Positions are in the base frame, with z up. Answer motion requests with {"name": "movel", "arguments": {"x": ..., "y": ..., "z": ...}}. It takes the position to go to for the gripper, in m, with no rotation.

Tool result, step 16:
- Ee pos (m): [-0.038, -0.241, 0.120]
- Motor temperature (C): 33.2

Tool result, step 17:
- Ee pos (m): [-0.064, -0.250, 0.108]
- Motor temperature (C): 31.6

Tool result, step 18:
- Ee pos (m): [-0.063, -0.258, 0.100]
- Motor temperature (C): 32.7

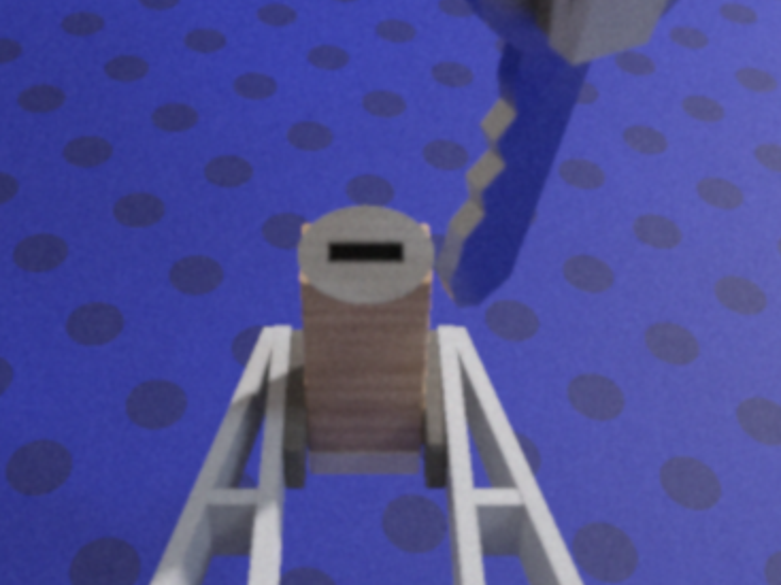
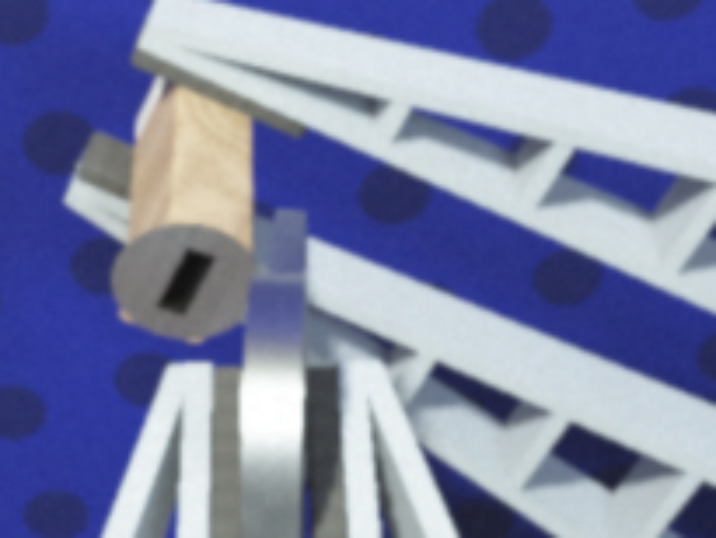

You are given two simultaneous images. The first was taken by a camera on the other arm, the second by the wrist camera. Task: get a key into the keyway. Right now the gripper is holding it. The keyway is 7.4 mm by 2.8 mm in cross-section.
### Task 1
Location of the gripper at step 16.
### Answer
[-0.038, -0.241, 0.120]
